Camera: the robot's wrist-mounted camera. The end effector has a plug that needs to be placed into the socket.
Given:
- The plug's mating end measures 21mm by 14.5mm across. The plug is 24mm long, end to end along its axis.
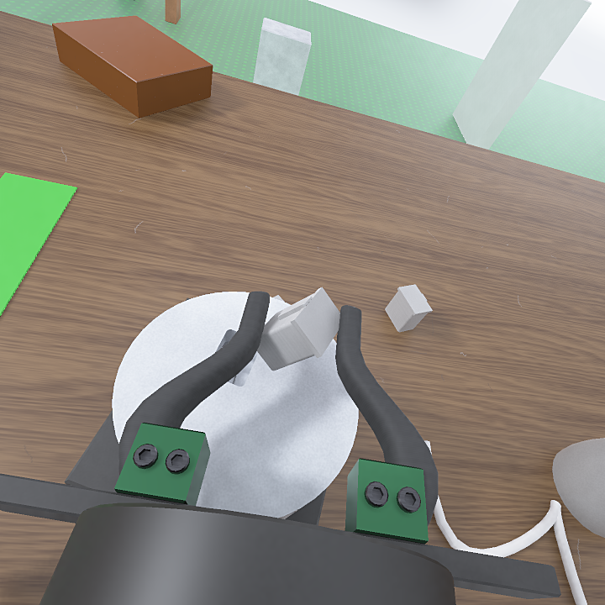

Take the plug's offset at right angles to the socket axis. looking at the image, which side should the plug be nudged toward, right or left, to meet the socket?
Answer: left

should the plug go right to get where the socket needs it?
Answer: no

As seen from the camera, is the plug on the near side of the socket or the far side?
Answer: far

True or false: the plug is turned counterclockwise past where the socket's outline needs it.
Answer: False

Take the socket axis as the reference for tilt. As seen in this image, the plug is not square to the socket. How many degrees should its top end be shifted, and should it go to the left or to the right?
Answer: 30 degrees, to the left

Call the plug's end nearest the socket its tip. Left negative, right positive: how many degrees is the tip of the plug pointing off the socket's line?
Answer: -30°

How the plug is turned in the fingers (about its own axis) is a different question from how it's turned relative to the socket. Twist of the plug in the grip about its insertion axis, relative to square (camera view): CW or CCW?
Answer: CW

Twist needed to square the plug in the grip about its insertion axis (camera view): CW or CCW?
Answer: CCW

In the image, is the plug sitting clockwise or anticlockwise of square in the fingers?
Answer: clockwise
